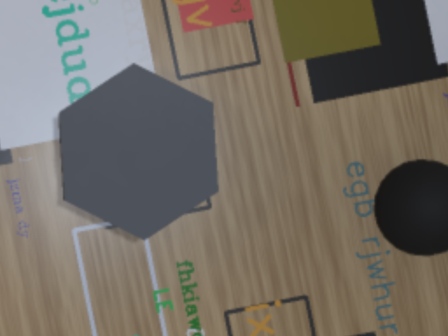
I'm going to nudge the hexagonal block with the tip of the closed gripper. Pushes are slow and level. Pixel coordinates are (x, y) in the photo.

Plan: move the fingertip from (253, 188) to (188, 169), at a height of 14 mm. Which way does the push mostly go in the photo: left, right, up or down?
left

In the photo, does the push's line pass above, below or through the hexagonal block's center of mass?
Through it

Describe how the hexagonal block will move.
It slides along with almost no turn.
